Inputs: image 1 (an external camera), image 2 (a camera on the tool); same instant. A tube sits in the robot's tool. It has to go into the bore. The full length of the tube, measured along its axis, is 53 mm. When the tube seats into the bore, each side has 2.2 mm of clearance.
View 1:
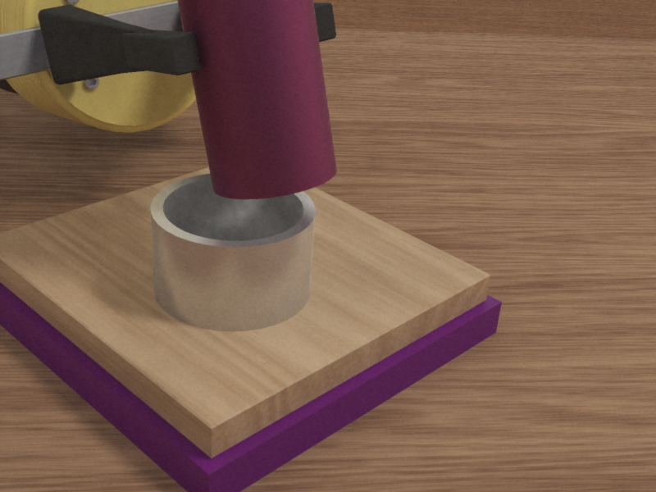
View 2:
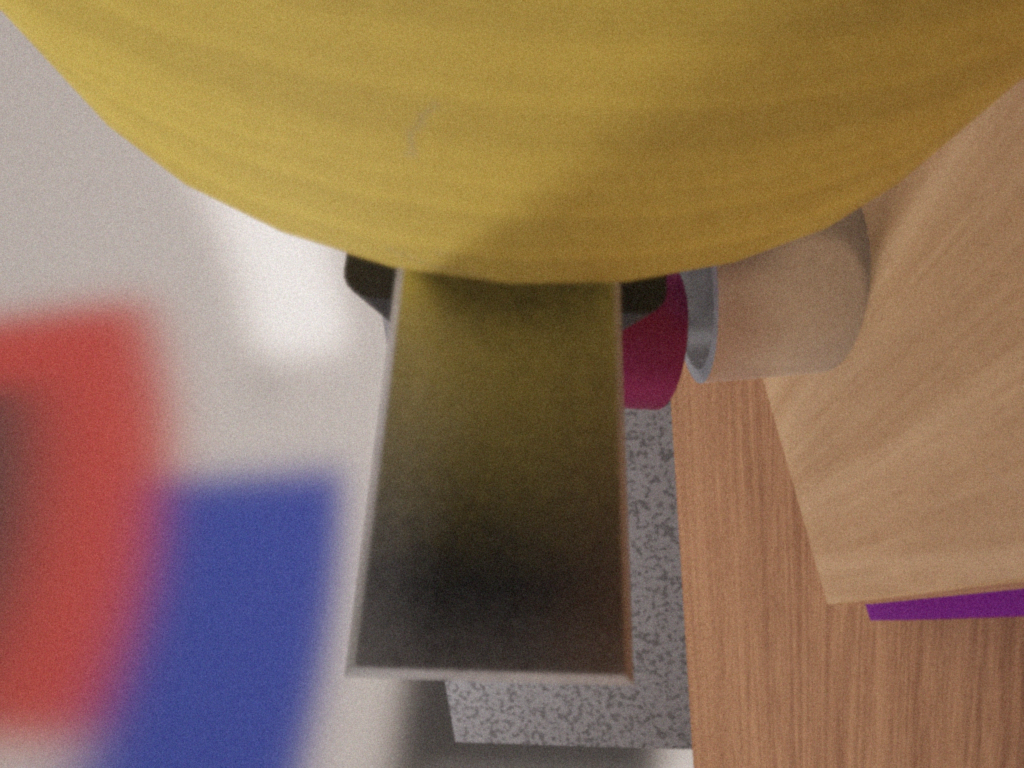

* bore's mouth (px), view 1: (233, 206)
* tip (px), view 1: (275, 178)
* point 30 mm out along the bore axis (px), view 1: (235, 101)
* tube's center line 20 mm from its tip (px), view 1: (263, 105)
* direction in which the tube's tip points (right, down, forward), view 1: [0.14, 0.93, 0.35]
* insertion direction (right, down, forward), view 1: [-0.06, 0.87, 0.49]
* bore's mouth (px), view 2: (691, 287)
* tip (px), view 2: (659, 339)
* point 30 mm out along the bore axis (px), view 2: (561, 303)
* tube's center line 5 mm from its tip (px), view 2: (638, 337)
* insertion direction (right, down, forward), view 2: [0.98, -0.09, -0.16]
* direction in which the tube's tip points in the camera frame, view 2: [1.00, 0.05, 0.04]
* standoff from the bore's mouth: 8.0 mm
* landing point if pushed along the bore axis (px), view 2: (694, 335)
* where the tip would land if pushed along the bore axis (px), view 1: (274, 205)
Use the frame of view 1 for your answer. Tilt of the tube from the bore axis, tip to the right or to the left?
right
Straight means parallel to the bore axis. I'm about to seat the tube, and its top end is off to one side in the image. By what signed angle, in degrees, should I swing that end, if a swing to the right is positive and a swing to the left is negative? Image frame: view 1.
11°
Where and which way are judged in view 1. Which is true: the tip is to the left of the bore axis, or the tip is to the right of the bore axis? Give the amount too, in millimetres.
10.8 mm right
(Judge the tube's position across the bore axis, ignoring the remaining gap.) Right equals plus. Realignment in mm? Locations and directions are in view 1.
-10.8 mm
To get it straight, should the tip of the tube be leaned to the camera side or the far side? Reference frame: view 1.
Lean it 9° to the far side.
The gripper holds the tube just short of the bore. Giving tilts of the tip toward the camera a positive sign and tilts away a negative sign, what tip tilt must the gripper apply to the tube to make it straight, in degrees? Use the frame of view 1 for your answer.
-9°
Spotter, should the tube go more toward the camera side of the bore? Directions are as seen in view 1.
Yes
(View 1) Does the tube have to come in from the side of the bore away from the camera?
Yes
